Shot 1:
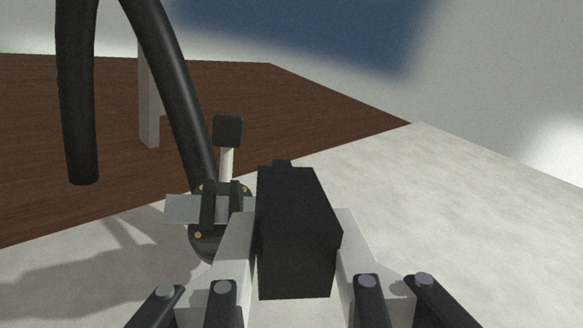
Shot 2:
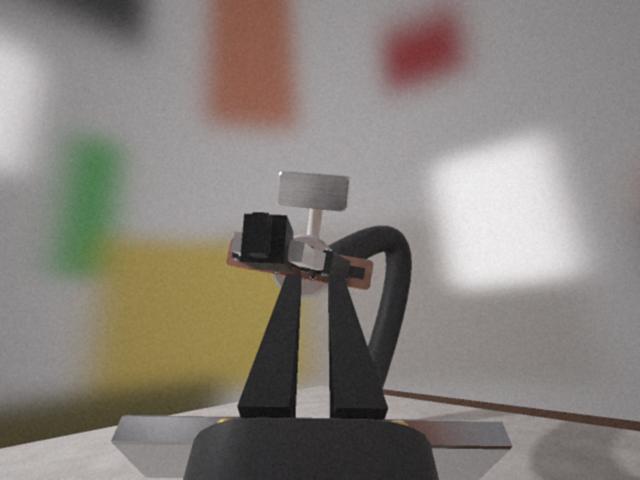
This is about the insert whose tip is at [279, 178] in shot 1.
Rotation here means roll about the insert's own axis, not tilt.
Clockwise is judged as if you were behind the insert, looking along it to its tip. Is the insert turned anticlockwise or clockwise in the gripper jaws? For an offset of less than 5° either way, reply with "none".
Clockwise

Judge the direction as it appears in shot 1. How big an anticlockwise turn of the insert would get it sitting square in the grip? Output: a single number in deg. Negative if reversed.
7.7

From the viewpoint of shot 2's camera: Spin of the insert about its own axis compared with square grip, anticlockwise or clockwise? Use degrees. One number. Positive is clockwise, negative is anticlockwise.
-7.7

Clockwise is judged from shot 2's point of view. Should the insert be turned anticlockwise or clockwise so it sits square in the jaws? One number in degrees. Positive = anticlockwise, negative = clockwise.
-7.7
